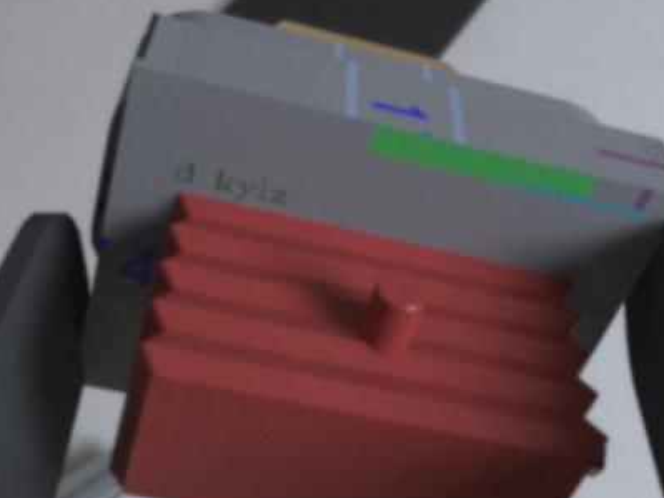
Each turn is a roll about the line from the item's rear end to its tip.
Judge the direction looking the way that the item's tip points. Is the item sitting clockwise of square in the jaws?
Yes

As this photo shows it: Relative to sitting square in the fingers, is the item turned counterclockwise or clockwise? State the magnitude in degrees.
Clockwise, 16.2 degrees

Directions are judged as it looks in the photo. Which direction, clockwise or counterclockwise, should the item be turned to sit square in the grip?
Counterclockwise

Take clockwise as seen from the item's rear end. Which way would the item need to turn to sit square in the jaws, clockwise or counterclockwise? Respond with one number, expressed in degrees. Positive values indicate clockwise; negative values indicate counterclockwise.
-16.2
